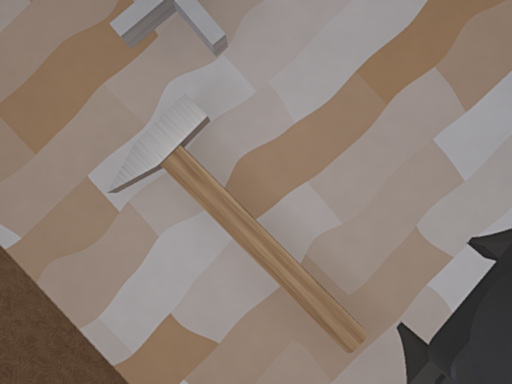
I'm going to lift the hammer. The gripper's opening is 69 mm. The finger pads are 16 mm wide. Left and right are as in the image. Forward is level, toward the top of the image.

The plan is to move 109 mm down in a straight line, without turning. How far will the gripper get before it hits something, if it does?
All the way
